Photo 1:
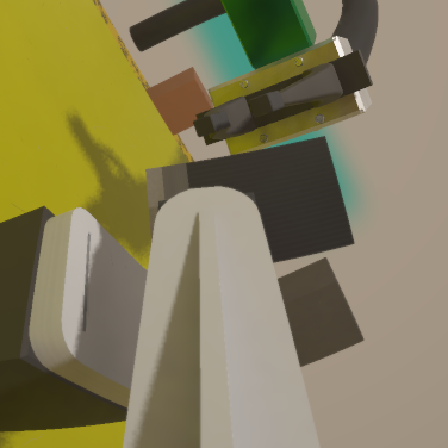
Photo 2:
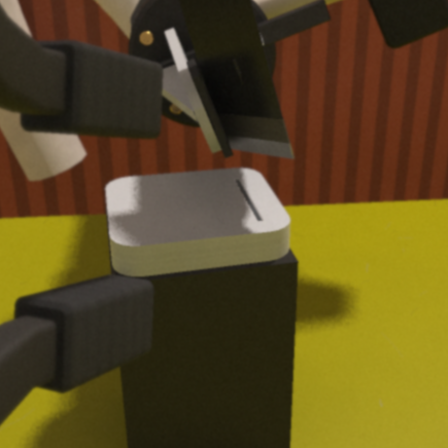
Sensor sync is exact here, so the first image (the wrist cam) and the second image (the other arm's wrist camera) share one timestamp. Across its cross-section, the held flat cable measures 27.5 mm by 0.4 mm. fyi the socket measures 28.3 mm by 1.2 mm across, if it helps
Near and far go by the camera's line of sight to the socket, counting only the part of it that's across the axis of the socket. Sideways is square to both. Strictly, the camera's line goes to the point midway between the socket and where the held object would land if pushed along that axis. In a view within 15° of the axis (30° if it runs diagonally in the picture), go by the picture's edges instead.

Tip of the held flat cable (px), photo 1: (150, 223)
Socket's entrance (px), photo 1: (87, 278)
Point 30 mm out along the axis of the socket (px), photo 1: (207, 235)
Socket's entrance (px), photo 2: (247, 197)
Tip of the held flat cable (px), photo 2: (257, 152)
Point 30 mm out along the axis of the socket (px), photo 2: (248, 92)
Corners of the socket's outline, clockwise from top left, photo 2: (234, 178), (238, 178), (262, 220), (258, 220)
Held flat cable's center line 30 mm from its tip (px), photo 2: (222, 35)
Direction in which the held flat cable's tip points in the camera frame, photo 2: [0.26, 0.89, 0.38]
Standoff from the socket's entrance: 0.0170 m
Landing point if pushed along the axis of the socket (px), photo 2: (256, 213)
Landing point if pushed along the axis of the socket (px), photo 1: (89, 246)
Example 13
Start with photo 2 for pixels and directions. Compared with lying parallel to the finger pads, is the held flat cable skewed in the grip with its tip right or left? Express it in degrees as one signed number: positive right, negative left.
-5
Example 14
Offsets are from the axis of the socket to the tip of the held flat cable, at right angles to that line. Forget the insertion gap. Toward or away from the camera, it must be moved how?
Away from the camera
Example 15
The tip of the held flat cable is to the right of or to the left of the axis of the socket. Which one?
Right
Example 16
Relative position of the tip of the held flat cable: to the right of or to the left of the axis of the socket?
Right
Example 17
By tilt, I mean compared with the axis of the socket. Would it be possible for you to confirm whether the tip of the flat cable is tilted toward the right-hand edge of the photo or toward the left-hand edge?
It is tilted toward the right-hand edge.
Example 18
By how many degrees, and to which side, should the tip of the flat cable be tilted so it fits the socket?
16° to the left
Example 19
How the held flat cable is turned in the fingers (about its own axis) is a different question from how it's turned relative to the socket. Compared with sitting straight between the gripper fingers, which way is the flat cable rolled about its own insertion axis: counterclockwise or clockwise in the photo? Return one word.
counterclockwise
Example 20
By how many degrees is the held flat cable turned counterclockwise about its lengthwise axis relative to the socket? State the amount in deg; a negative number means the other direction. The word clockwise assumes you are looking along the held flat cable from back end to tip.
+26
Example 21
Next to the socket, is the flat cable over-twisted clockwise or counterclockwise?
counterclockwise
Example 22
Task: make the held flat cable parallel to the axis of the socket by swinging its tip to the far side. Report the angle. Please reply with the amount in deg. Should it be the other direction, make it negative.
+1
